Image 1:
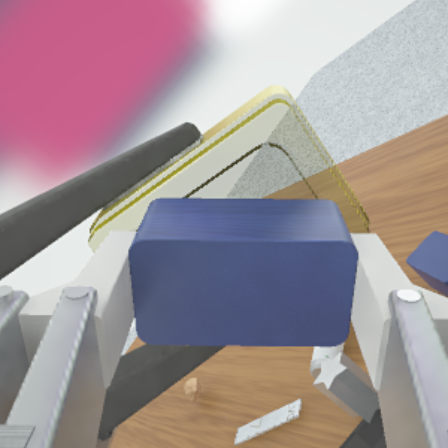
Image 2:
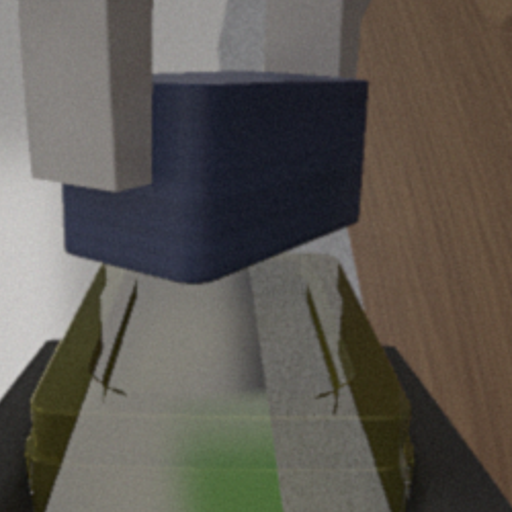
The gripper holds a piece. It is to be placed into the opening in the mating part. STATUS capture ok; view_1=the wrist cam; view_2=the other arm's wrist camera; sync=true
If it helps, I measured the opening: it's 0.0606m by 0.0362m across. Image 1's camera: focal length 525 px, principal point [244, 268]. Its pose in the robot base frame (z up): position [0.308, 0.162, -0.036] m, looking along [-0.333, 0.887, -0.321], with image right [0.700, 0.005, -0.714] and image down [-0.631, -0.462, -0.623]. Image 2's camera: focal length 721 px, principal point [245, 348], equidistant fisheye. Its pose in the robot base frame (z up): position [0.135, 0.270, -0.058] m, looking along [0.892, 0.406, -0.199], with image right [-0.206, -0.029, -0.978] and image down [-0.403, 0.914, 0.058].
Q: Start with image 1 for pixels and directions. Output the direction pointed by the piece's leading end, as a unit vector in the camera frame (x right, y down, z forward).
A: [0.00, -0.46, 0.89]
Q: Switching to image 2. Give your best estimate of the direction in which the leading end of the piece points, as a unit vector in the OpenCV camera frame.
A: [-0.03, 0.91, 0.40]
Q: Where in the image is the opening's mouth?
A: [221, 310]
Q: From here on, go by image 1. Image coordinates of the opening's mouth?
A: [228, 239]
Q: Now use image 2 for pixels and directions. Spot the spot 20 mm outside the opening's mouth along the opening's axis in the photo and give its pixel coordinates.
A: [224, 201]
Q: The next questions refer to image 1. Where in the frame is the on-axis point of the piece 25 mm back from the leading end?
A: [243, 289]
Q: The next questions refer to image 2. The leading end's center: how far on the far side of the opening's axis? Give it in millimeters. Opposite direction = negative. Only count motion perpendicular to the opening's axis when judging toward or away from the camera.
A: 6
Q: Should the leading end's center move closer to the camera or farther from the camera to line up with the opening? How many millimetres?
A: Closer, 6 mm
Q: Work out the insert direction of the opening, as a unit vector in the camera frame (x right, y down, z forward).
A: [-0.03, 0.91, 0.40]
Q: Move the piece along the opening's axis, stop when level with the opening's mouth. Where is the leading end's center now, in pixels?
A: [223, 299]
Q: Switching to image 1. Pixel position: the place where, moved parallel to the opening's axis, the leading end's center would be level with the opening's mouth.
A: [243, 230]
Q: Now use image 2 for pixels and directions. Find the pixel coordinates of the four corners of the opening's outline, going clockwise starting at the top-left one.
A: [140, 259], [304, 263], [347, 388], [94, 384]
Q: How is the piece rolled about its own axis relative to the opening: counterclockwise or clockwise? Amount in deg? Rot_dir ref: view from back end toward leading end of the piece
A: Clockwise, 36 deg
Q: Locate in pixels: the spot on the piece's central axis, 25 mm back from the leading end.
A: [228, 95]
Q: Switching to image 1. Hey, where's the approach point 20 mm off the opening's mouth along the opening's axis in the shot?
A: [226, 268]
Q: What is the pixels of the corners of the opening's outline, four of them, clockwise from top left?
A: [119, 246], [275, 138], [338, 231], [188, 323]
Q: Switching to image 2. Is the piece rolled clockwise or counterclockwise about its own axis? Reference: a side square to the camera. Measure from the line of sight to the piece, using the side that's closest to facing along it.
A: Clockwise
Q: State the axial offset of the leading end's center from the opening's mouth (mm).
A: 13 mm
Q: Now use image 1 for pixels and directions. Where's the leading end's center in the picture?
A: [243, 247]
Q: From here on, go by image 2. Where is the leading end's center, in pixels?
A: [224, 232]
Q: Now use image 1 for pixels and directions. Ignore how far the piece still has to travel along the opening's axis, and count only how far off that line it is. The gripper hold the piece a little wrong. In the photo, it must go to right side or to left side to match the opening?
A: Left side
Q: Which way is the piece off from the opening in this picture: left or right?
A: right
